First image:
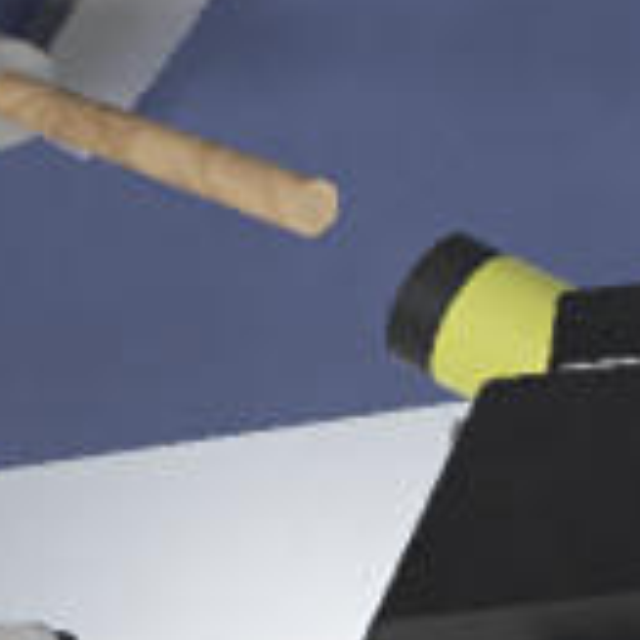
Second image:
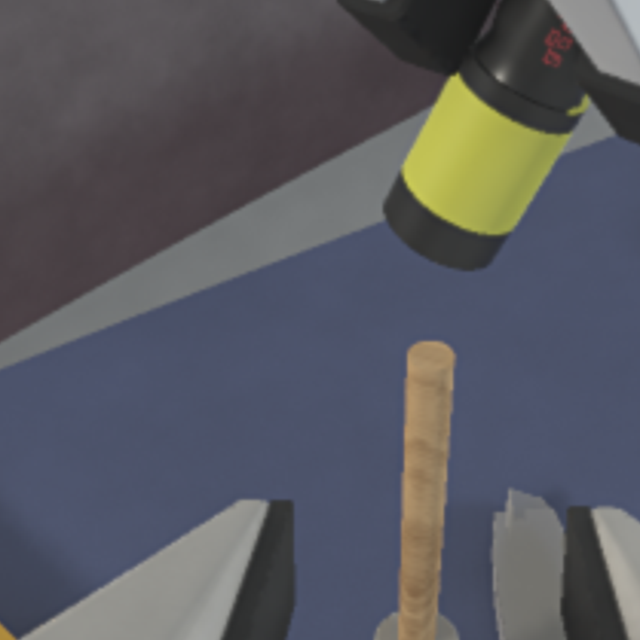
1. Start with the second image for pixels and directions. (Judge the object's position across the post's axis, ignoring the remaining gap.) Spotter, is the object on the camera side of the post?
Yes

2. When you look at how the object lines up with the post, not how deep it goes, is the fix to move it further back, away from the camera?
Yes

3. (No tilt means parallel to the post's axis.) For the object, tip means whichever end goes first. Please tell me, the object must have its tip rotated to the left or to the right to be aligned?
To the right.

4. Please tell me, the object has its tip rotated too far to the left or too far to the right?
Too far to the left.

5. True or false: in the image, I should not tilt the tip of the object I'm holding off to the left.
True
